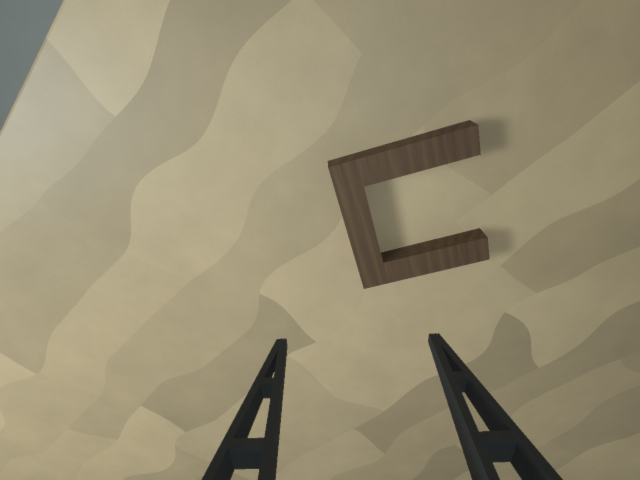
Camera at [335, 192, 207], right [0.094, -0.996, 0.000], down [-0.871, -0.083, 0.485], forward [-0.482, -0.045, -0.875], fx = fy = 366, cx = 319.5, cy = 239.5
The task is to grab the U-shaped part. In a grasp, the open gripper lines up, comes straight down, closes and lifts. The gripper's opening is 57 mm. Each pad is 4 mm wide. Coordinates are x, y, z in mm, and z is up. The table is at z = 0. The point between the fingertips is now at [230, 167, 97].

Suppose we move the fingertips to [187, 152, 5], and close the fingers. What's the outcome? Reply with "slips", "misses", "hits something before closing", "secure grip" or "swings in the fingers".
misses

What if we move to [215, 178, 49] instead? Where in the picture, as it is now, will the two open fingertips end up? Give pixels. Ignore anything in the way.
[271, 296] and [377, 292]
